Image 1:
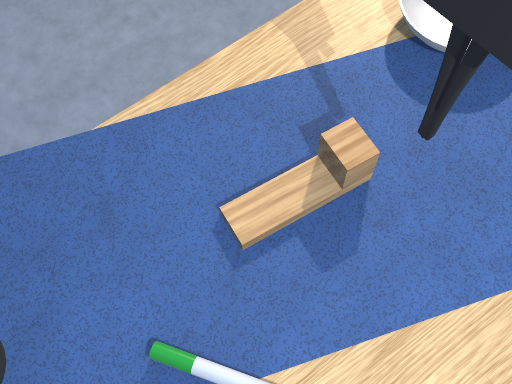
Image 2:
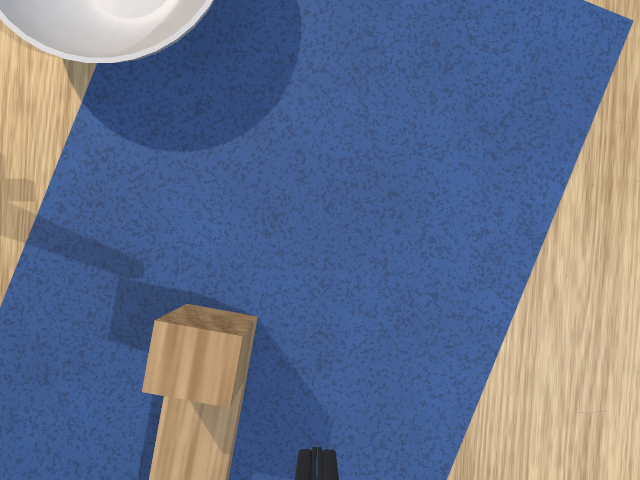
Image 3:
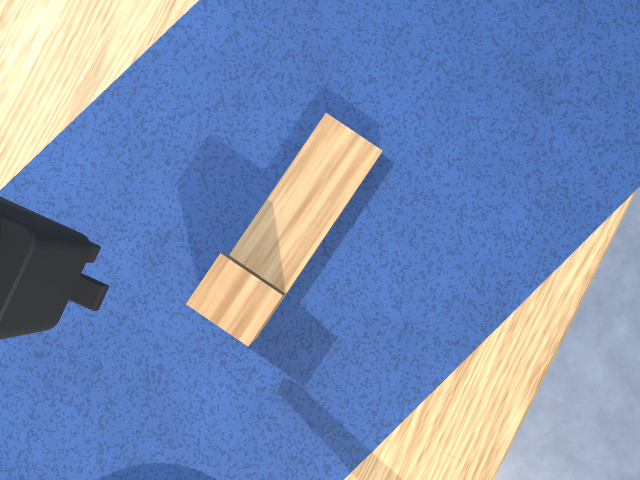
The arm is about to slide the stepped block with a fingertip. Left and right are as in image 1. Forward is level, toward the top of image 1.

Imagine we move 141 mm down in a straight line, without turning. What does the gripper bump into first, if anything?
Nothing
